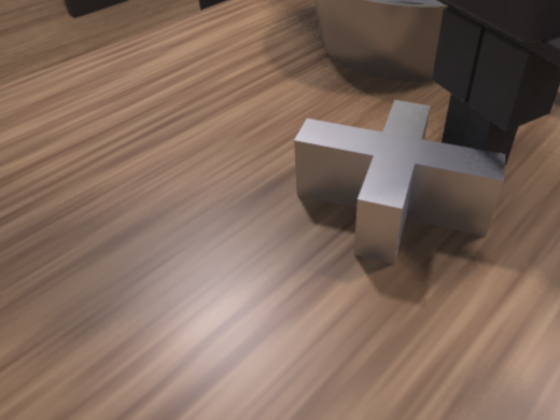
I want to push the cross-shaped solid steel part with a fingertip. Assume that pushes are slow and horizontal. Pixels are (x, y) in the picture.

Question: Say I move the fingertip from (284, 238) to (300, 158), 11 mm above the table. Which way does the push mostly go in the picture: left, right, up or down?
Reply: up

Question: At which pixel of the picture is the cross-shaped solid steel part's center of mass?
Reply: (394, 175)

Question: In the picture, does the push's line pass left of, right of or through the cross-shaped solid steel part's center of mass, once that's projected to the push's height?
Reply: Left of it

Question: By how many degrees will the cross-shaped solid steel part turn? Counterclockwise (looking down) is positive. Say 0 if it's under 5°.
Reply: -24
